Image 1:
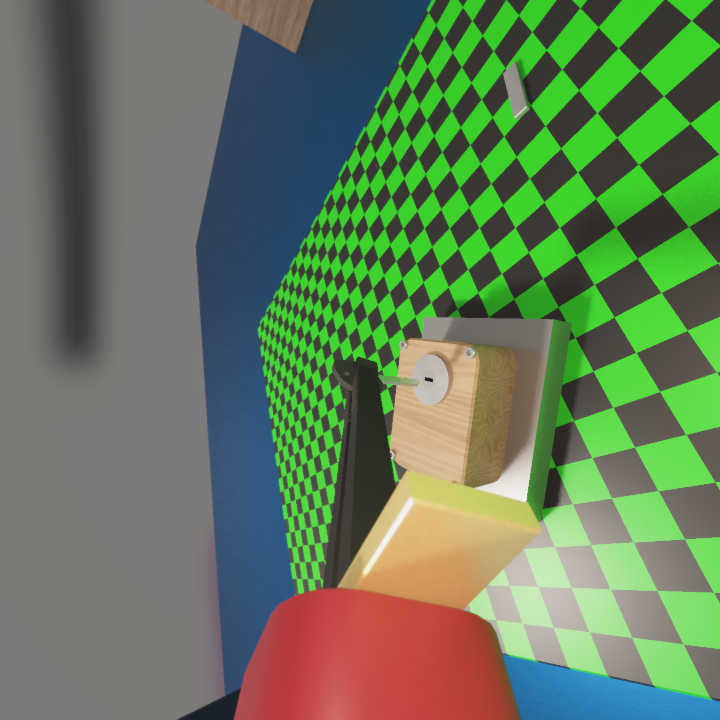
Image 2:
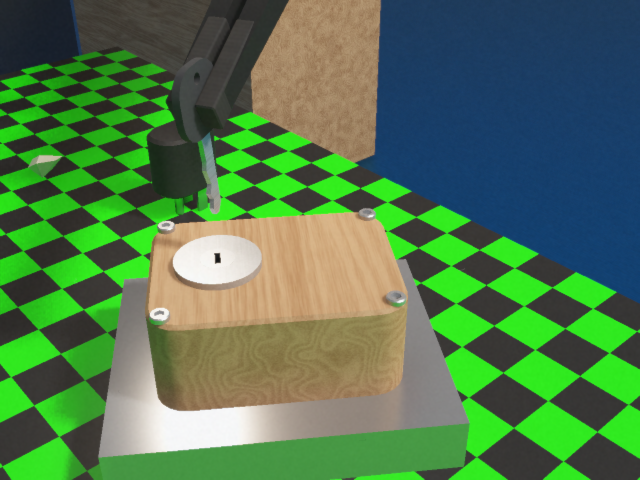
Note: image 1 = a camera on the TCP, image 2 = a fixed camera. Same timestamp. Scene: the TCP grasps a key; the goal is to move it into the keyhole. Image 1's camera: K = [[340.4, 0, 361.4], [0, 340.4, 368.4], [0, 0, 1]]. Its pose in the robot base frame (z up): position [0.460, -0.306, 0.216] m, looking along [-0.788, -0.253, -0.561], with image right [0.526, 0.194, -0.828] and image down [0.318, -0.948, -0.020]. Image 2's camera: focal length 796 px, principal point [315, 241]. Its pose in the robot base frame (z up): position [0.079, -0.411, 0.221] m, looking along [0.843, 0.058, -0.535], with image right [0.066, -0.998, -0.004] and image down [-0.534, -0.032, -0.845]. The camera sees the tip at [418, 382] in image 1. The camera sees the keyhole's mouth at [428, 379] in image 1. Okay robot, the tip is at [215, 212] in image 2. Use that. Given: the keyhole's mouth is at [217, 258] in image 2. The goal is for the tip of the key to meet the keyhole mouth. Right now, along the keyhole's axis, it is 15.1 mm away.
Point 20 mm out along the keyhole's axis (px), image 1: [404, 379]
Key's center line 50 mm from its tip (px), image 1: [346, 375]
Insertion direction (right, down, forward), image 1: [0.83, 0.02, 0.56]
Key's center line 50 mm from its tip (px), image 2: [193, 80]
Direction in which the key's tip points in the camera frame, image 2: [0.08, 0.83, 0.55]
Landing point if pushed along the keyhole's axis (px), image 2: [218, 247]
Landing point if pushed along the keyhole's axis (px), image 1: [436, 382]

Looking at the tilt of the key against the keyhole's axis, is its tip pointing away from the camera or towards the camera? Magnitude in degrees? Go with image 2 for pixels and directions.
0°

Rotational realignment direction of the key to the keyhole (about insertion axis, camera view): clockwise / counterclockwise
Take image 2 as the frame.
counterclockwise

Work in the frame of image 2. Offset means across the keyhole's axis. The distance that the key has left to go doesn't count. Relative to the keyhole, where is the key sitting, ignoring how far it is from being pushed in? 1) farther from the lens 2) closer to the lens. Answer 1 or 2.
1

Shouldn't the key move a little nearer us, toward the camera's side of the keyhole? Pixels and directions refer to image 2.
Yes

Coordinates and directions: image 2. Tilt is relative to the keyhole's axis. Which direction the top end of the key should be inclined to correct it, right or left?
It should be inclined to the right.
